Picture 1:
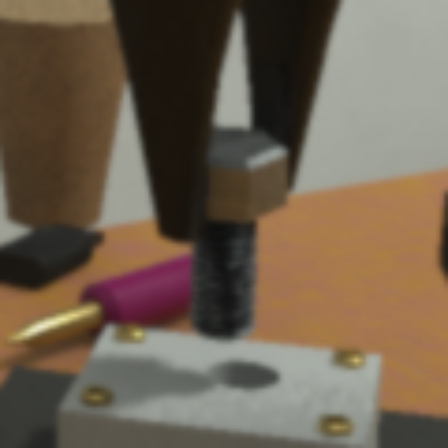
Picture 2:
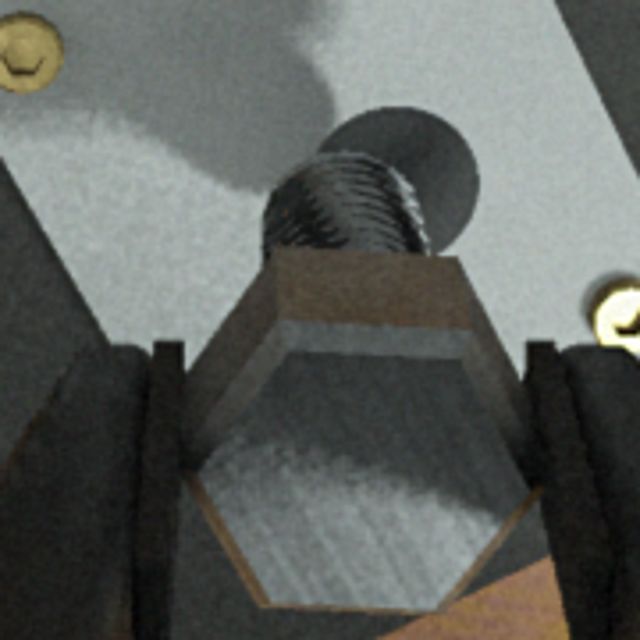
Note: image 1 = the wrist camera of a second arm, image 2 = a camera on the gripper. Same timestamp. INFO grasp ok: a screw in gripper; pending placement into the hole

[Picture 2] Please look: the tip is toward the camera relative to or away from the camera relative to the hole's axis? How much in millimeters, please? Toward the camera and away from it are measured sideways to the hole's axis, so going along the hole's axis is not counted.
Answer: Toward, 3 mm
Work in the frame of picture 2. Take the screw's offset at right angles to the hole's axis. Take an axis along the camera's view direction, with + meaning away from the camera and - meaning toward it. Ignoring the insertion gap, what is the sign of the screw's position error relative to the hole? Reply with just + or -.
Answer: -
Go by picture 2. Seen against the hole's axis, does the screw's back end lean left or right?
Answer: Left
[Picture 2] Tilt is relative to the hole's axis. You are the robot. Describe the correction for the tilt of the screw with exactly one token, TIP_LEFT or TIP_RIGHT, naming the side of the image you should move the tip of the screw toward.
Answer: TIP_LEFT
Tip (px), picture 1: (222, 327)
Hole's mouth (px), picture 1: (242, 374)
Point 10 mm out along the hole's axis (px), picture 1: (244, 322)
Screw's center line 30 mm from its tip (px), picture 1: (225, 170)
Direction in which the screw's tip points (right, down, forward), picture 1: [0.02, 0.97, 0.24]
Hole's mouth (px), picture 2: (393, 188)
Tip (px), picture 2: (341, 224)
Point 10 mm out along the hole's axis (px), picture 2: (411, 238)
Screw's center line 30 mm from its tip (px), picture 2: (359, 435)
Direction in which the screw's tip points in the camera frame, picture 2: [0.00, -0.35, 0.94]
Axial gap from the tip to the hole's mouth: 10 mm
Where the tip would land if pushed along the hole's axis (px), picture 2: (327, 174)
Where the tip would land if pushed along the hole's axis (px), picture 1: (220, 380)
